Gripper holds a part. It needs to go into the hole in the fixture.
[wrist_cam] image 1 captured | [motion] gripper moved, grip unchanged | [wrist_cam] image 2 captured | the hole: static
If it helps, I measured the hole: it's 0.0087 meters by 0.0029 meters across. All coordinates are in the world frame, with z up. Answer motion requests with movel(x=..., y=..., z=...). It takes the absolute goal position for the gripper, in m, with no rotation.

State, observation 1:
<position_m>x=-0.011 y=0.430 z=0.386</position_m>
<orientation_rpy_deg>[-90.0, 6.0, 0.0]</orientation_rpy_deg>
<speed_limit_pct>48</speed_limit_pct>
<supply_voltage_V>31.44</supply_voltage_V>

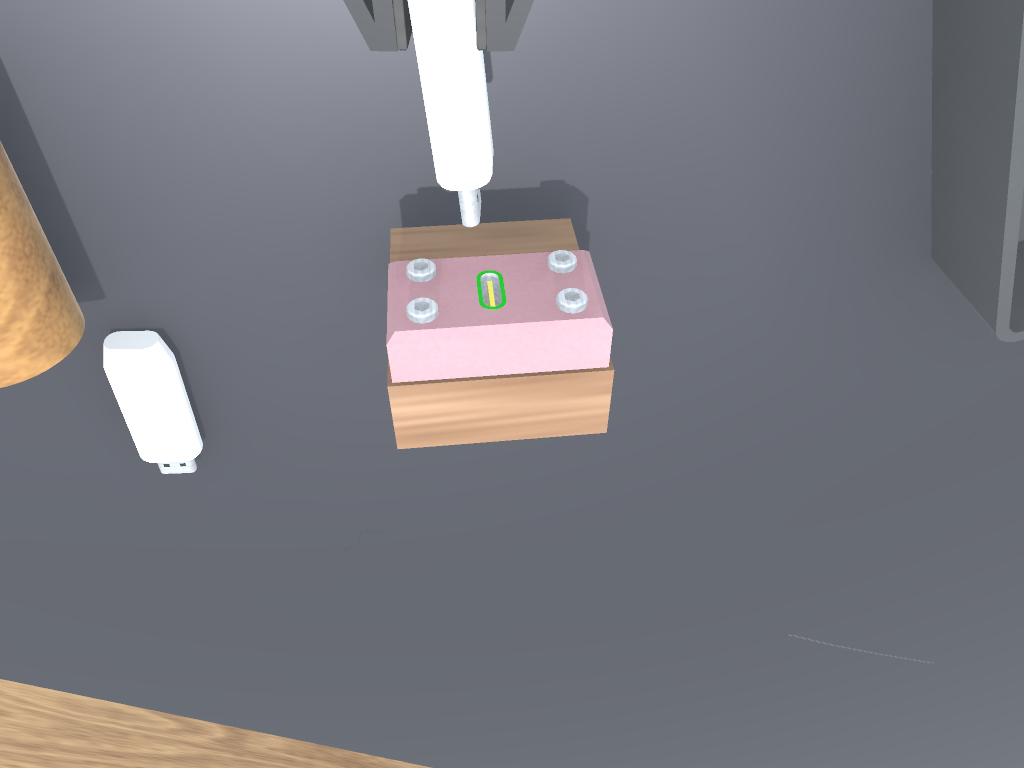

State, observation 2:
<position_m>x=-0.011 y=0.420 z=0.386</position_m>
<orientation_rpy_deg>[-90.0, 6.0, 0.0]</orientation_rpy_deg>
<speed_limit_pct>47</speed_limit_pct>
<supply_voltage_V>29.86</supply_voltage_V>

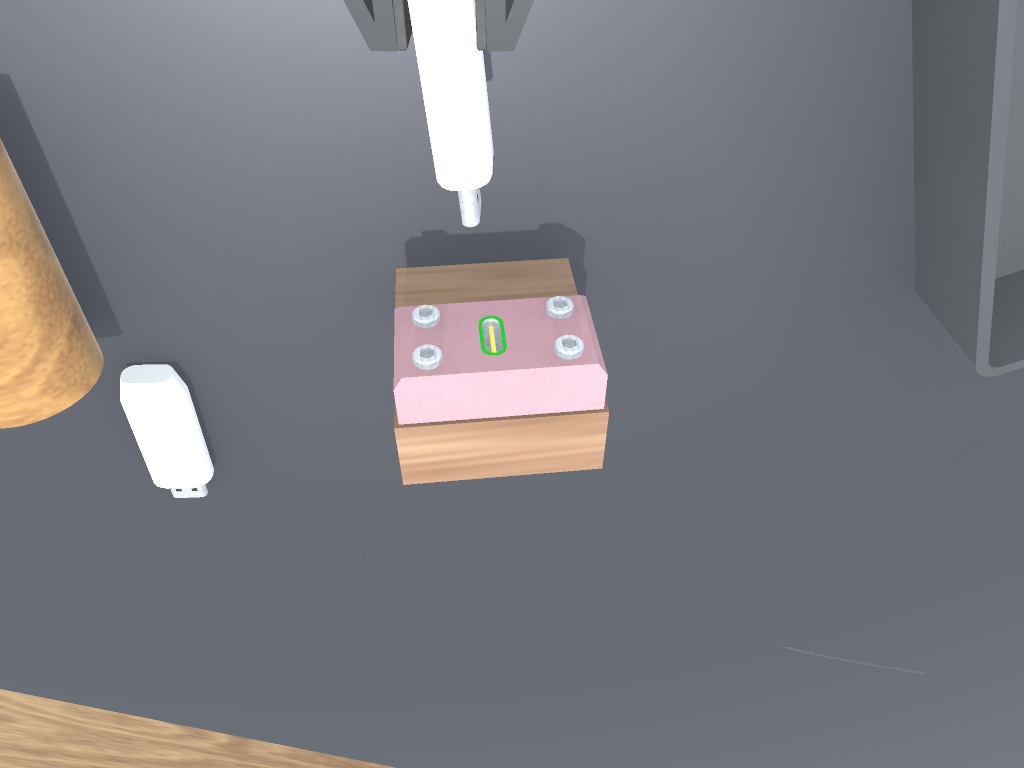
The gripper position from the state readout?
x=-0.011 y=0.420 z=0.386
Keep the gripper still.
movel(x=-0.011, y=0.420, z=0.386)
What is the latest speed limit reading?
47%
